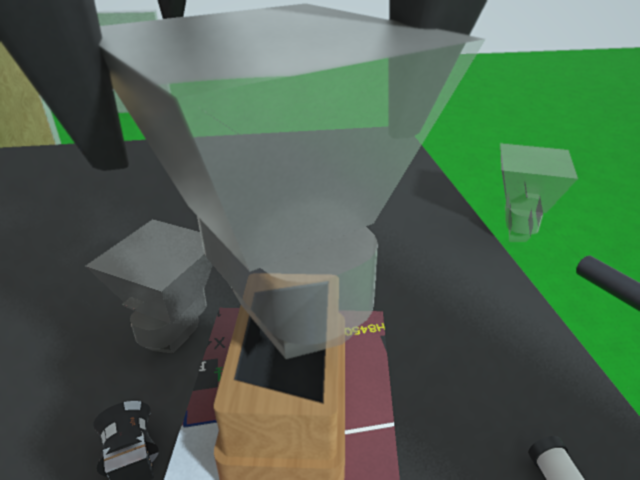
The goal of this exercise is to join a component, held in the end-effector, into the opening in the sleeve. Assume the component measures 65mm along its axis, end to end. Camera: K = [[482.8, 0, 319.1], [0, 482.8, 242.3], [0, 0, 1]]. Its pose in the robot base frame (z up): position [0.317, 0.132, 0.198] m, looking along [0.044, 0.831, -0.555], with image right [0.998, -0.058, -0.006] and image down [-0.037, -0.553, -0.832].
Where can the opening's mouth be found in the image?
(285, 332)
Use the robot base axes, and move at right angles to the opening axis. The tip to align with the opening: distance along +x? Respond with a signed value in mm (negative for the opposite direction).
0
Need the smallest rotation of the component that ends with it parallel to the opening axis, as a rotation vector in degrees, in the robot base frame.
[0, 1, 0]
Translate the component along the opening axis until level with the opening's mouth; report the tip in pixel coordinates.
(286, 333)
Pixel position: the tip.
(285, 319)
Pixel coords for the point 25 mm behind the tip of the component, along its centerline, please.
(279, 232)
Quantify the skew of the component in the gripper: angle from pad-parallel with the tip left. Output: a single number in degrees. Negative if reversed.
-1
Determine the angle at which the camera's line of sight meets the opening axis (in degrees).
46
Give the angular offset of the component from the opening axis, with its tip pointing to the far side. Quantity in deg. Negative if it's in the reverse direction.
0
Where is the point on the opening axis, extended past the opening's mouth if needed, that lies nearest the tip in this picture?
(284, 318)
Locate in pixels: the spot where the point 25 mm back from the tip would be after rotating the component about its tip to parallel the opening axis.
(280, 232)
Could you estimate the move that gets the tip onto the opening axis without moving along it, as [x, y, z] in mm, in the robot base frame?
[-0.1, 0.3, 0.0]
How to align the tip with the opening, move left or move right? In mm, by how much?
0 mm
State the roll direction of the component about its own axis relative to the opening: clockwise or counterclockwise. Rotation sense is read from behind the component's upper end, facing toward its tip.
Counterclockwise
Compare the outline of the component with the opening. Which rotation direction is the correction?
Clockwise
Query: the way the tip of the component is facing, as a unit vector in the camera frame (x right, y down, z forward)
[0.02, 0.83, 0.55]
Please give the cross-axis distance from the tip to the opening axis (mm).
0
